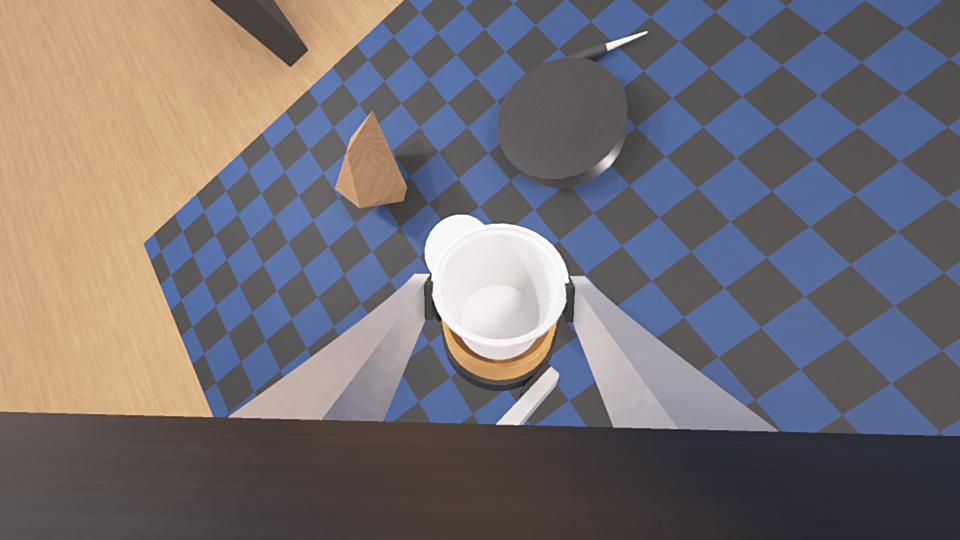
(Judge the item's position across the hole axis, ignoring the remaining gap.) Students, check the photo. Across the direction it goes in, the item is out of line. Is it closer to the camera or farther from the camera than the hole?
Closer
